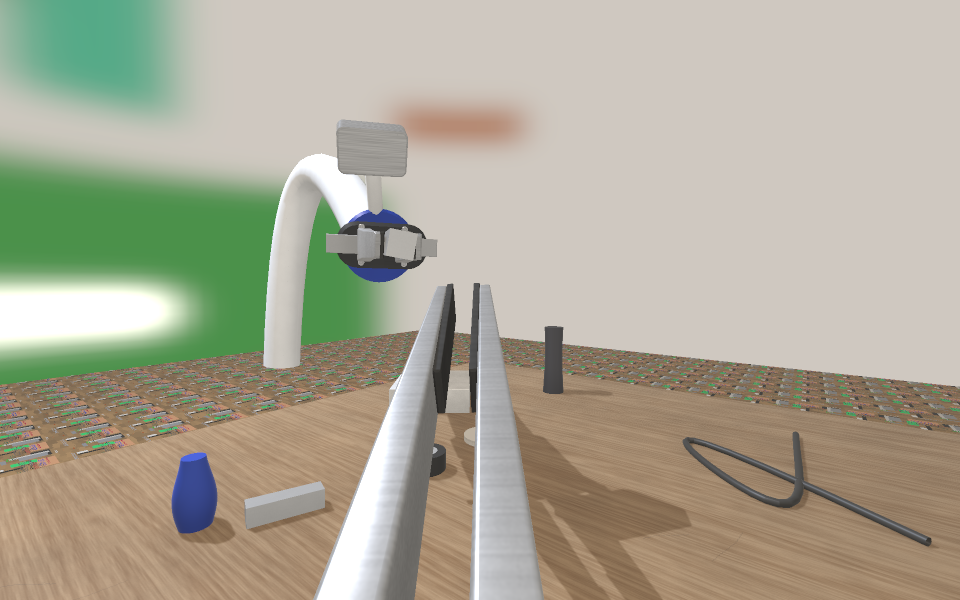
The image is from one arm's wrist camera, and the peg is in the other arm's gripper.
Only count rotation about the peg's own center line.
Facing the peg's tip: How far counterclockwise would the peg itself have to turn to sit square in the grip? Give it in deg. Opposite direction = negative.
9
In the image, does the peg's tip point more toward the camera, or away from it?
Toward
